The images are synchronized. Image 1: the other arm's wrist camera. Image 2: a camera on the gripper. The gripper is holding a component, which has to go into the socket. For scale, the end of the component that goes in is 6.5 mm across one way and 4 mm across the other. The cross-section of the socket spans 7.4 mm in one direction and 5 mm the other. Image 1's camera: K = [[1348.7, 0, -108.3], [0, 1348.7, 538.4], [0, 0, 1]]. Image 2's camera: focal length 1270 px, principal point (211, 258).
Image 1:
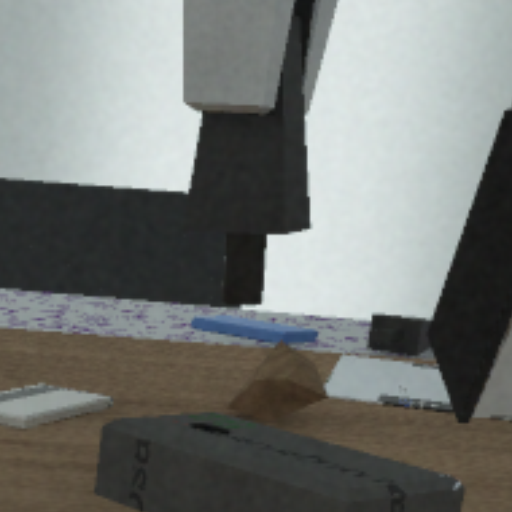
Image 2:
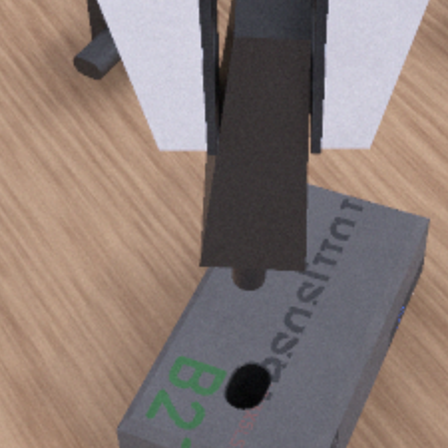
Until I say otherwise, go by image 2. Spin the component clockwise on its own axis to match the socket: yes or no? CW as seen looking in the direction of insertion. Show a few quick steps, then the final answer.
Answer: Across its bottom, its midline runs from (232, 269) to (265, 271)
Matched to the socket, that would run from (233, 264) to (264, 275)
So it's rolled about 21° counterclockwise
Answer: Yes
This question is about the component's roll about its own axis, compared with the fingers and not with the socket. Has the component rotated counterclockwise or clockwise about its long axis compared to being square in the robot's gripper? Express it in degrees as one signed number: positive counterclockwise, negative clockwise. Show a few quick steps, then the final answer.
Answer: Across its bottom, its midline runs from (232, 269) to (265, 271)
Square in the fingers, that would run from (232, 269) to (265, 270)
So it's rolled about 1° clockwise
Answer: -1
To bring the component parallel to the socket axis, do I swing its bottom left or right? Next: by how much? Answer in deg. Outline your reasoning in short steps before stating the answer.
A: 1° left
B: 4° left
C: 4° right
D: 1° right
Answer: Bottom at (248, 270)
30 mm back along its center line: (264, 97)
If it were straight, that would be at (244, 84)
The difference has a component of 19.2 px right
At about 9.73 px/mm, that's 19.2 / 9.73 = 2.0 mm
Its upper end leans asin(2.0 / 30) = 4° that way, so its bottom points left
Answer: C
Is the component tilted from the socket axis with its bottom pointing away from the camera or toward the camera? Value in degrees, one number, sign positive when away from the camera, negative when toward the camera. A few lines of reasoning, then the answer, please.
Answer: Bottom at (248, 270)
30 mm back along its center line: (264, 97)
If it were straight, that would be at (244, 84)
The difference has a component of 12.4 px toward the camera
At about 6.58 px/mm, that's 12.4 / 6.58 = 1.9 mm
Its upper end leans asin(1.9 / 30) = 4° that way, so its bottom points away from the camera
Answer: 4
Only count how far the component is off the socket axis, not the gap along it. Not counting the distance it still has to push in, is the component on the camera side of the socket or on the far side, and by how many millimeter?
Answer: On the far side, 2.4 mm.
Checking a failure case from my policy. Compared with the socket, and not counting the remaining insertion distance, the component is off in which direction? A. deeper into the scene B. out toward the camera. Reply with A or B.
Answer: A
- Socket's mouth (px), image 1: (210, 428)
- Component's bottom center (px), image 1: (242, 303)
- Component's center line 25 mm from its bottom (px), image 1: (251, 140)
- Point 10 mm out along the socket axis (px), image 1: (219, 368)
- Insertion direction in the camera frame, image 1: [-0.07, 0.96, 0.28]
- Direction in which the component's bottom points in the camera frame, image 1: [0.02, 0.95, 0.30]
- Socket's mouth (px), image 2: (248, 385)
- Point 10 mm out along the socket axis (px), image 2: (246, 340)
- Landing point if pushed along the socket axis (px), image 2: (251, 370)
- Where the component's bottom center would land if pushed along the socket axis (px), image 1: (223, 431)
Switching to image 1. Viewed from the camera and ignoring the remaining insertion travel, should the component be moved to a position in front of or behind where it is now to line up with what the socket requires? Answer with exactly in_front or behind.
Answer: behind
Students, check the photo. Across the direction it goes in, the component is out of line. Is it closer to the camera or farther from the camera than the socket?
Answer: Closer
